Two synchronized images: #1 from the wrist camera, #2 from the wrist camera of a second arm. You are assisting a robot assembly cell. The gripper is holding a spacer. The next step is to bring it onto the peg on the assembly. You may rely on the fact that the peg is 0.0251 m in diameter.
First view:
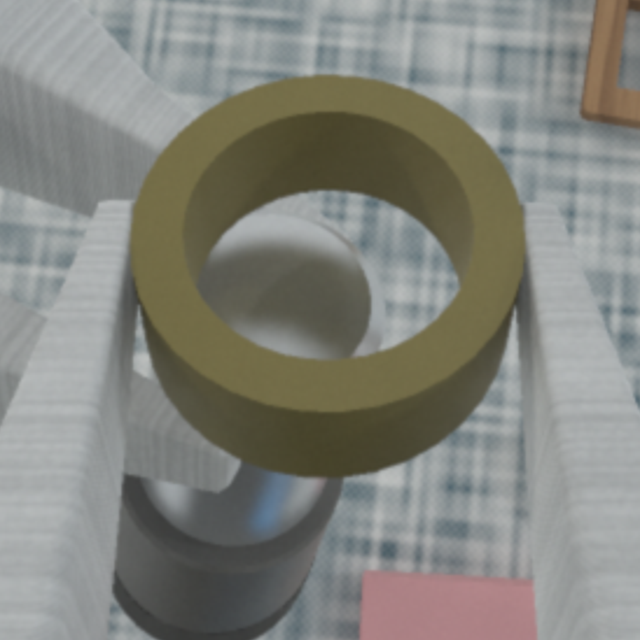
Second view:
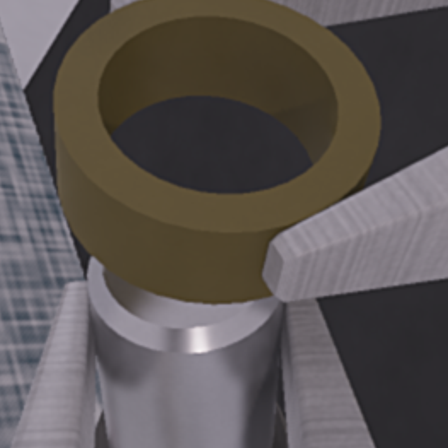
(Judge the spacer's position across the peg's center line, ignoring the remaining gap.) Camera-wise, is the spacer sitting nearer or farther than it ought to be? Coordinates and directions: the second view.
farther
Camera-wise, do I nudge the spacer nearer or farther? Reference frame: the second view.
nearer
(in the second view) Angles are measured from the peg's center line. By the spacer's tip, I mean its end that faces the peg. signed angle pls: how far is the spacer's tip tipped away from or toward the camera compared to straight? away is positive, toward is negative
+8°
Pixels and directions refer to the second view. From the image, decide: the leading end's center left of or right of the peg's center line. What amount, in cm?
0.29 cm right
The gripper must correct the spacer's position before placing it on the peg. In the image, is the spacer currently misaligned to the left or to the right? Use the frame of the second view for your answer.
To the right
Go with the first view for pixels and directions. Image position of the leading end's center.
[328, 302]
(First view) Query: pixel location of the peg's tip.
[276, 295]
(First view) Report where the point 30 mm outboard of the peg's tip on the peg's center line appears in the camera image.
[323, 128]
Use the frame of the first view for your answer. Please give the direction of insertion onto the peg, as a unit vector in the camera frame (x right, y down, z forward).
[-0.21, 0.68, 0.71]
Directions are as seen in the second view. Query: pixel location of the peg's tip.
[186, 260]
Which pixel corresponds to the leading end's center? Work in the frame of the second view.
[208, 176]
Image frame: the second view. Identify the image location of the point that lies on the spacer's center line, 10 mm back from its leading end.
[215, 122]
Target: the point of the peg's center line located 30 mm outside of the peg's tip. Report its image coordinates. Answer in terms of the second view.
[180, 68]
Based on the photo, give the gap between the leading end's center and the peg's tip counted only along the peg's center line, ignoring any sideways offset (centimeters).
0.85
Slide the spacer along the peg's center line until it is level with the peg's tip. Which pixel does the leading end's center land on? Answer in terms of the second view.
[208, 223]
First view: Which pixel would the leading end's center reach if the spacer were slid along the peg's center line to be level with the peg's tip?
[314, 343]
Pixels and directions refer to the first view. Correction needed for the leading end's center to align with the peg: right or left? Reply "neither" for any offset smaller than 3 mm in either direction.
Left
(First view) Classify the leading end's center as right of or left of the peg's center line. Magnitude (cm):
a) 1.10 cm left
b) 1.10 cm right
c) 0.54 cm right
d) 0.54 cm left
c
